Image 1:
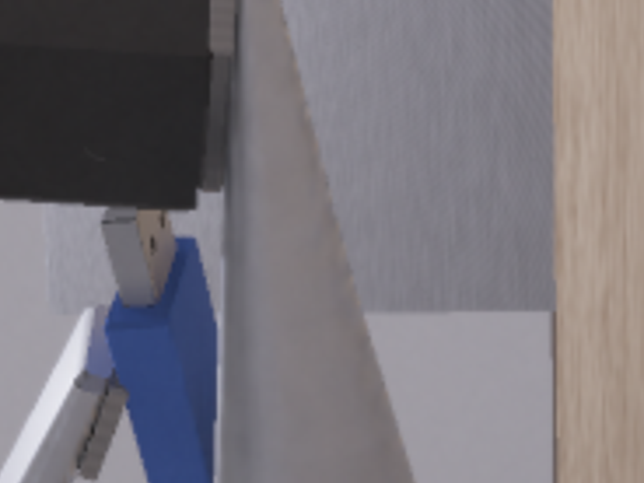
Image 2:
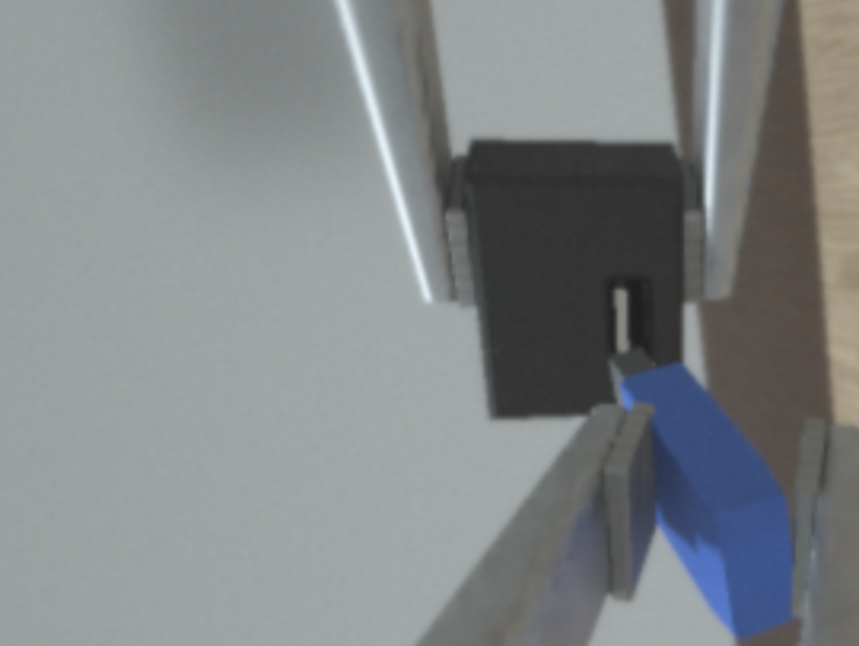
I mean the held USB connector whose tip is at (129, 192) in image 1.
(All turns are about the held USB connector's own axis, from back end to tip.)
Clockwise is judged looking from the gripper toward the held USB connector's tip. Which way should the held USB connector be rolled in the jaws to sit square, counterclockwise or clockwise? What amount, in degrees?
clockwise, 8°
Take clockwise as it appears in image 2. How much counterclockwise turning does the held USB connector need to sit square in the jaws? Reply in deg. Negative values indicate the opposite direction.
-8
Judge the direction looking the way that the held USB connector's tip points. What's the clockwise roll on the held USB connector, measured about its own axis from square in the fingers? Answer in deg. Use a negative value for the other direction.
-8
